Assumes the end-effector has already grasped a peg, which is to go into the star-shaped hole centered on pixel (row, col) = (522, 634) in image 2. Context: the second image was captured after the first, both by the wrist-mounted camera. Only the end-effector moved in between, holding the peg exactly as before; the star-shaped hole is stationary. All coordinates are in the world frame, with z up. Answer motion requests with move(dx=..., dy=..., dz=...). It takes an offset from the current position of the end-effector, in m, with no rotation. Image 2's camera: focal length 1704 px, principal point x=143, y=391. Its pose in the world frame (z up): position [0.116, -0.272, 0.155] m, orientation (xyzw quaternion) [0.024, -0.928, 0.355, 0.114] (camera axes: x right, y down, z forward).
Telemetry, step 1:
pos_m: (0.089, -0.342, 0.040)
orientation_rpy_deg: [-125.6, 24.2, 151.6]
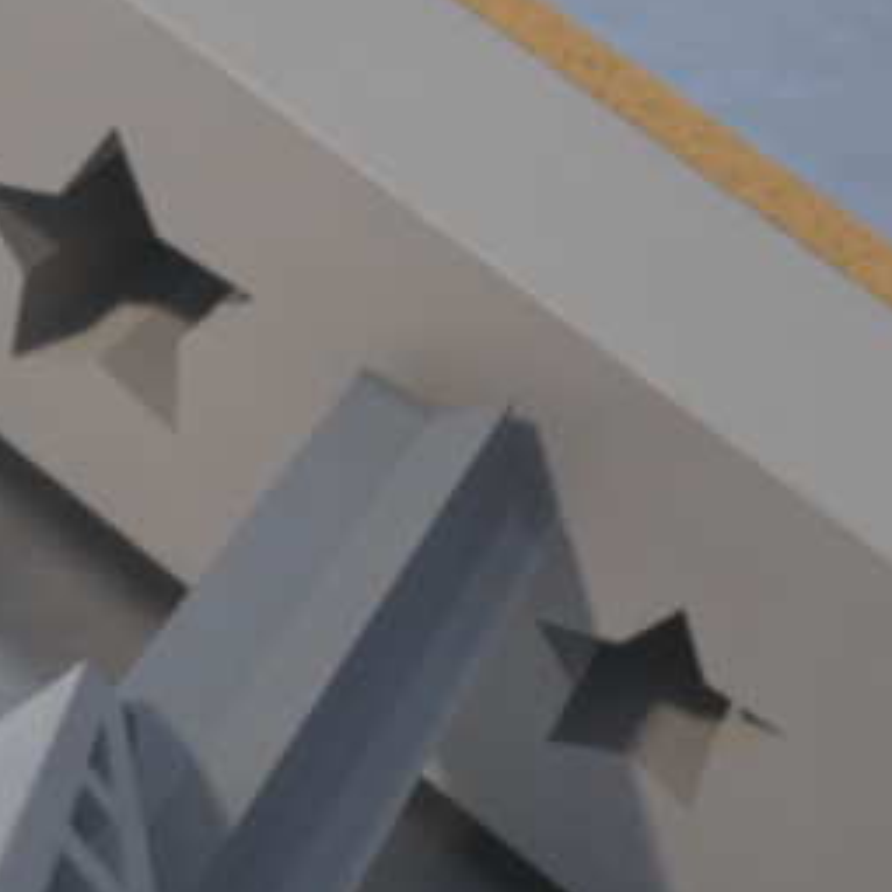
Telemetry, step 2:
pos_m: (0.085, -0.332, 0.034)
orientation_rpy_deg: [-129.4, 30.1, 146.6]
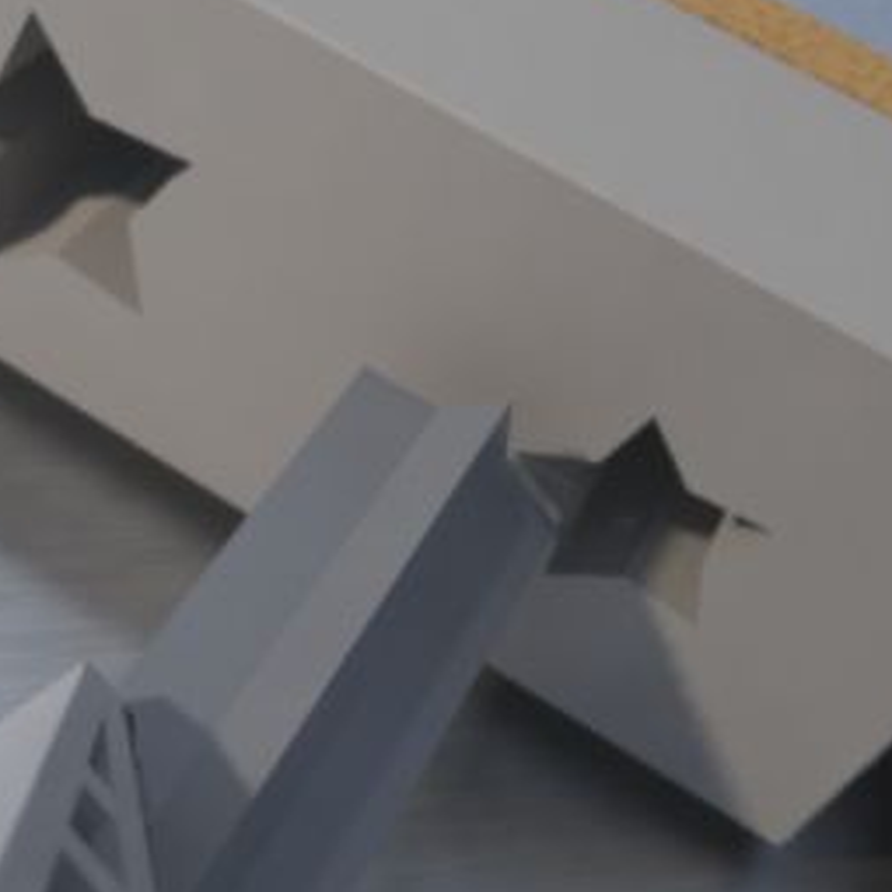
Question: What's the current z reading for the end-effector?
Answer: 0.034

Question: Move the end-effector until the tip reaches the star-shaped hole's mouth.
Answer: move(dx=-0.019, dy=0.005, dz=0.000)
